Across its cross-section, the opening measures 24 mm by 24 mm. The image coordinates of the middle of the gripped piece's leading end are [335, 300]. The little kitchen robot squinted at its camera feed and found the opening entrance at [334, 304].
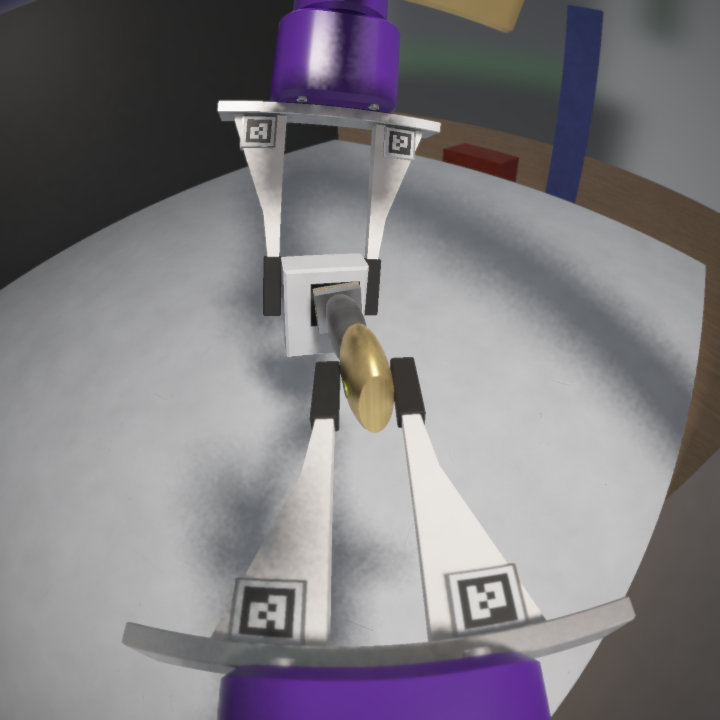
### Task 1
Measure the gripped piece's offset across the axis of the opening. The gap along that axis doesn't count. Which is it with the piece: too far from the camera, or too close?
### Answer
Too close to the camera, 3.1 mm.

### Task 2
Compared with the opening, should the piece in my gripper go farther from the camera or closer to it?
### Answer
It should go farther from the camera.

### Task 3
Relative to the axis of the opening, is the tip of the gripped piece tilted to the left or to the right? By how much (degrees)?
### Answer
0°

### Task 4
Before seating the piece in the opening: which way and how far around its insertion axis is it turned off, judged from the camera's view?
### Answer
counterclockwise 7°

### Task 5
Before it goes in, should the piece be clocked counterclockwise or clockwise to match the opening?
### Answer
clockwise

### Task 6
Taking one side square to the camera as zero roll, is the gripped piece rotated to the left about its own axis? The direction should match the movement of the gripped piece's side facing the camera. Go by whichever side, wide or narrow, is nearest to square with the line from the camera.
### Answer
no
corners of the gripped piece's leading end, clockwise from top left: [316, 288], [351, 282], [353, 312], [319, 318]
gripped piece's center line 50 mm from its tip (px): [360, 366]
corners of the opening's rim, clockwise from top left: [310, 284], [360, 281], [356, 322], [310, 326]
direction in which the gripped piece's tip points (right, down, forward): [-0.25, -0.60, 0.76]
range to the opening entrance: 19.2 cm
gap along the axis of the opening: 1.9 mm
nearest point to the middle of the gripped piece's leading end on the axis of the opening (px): [335, 306]
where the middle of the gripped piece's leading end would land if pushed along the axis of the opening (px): [334, 298]
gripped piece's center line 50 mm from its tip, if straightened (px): [361, 365]
